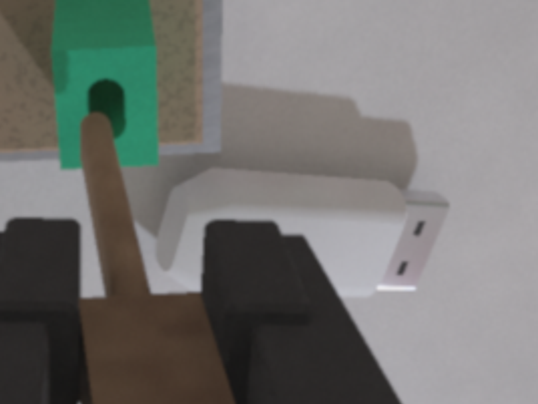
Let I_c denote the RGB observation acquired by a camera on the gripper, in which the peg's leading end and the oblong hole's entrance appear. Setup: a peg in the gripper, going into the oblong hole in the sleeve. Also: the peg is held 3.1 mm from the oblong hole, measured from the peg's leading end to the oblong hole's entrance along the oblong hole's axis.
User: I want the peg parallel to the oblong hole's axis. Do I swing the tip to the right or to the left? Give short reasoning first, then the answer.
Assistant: Tip at [94, 140]
30 mm back along its center line: [128, 299]
If it were straight, that would be at [96, 301]
The difference has a component of 32.2 px to the right
At about 11.34 px/mm, that's 32.2 / 11.34 = 2.8 mm
Its tail end leans asin(2.8 / 30) = 5° that way, so its tip points to the left
So: Right
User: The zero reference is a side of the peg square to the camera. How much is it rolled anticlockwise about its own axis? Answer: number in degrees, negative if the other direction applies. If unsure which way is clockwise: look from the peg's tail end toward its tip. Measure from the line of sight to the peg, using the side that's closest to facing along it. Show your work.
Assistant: Across its tip, its midline runs from [79, 140] to [109, 139]
Square to the camera, that would run from [80, 143] to [109, 137]
So it's rolled about 11° clockwise
So: -11
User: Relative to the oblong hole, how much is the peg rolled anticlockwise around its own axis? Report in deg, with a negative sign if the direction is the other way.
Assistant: -3
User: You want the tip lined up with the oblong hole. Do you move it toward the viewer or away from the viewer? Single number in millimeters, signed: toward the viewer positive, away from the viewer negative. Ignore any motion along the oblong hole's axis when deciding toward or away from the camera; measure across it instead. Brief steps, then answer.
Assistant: Tip at [94, 140], oblong hole at [106, 110]
Gap along the axis ≈ 3.1 mm
Pushed straight in, it lands at [94, 127]
Its miss has a component of 17.4 px away from the viewer
Scale that way ≈ 7.66 px/mm
Offset = 17.4 / 7.66 = 2.3 mm
So: 2.3
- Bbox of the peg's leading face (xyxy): [79, 112, 109, 166]
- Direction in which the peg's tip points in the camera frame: [-0.11, -0.49, 0.86]
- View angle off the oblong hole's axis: 26°
